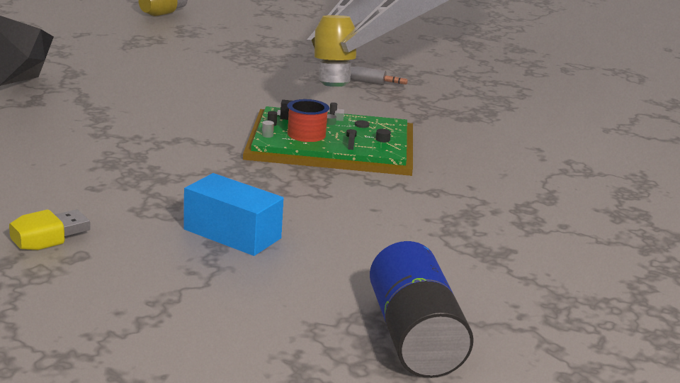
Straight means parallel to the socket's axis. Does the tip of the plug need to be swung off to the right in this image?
No.

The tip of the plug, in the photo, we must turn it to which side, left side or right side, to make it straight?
left

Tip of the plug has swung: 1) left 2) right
2

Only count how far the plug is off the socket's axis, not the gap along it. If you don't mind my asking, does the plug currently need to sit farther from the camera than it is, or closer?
closer

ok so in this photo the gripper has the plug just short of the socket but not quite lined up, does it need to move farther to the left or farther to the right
farther to the left

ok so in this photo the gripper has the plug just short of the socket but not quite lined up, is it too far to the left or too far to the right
too far to the right

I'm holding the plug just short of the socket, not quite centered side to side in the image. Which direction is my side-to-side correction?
Leftward.

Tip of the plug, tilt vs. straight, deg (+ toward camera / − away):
10°

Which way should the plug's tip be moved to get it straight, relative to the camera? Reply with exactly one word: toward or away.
away
